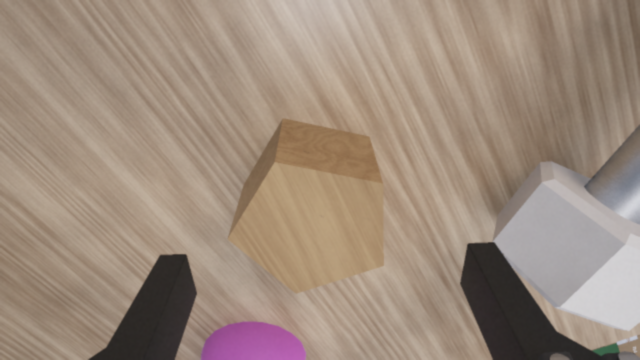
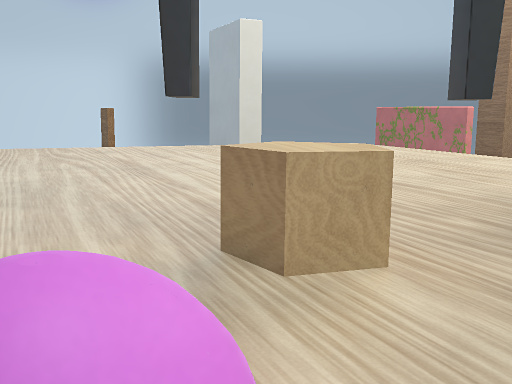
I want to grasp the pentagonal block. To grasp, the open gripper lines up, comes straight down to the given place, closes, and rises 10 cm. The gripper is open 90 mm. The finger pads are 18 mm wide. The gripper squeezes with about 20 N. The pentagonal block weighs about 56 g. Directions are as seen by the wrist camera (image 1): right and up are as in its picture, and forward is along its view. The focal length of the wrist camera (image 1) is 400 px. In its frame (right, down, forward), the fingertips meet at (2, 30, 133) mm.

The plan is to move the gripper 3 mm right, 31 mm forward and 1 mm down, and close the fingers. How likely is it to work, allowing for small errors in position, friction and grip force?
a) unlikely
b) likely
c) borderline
b

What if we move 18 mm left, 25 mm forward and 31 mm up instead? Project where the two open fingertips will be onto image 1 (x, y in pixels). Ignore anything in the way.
(167, 181) and (396, 172)

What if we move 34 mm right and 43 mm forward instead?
(300, 251) and (505, 243)
